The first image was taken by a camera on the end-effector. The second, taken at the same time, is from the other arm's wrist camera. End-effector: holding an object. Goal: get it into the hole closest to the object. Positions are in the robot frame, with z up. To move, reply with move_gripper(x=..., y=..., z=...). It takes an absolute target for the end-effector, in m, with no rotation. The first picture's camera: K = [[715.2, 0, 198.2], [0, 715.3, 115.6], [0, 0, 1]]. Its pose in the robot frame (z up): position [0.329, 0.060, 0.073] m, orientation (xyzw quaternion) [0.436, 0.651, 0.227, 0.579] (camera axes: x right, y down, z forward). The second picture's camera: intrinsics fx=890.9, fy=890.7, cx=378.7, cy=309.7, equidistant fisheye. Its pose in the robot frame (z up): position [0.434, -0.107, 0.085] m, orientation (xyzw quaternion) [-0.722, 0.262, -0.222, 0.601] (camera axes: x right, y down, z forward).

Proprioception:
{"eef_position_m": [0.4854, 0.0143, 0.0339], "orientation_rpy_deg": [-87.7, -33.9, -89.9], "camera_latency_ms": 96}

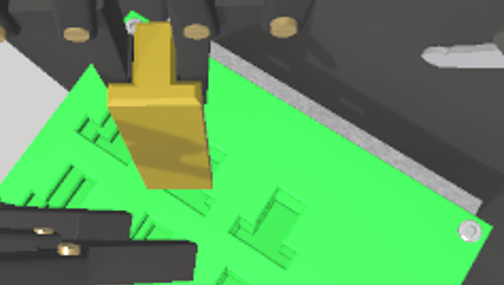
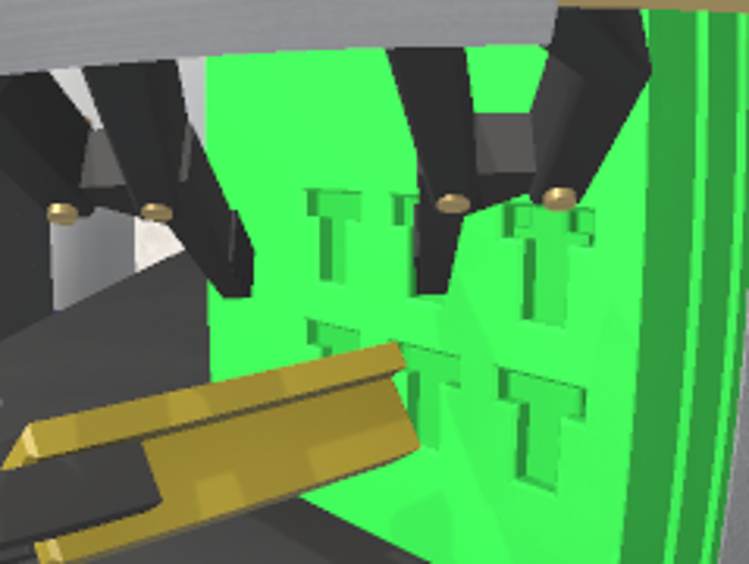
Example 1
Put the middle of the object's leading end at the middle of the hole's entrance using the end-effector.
move_gripper(x=0.4965, y=0.0182, z=0.0325)

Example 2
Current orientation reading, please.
[-87.7, -33.9, -89.9]
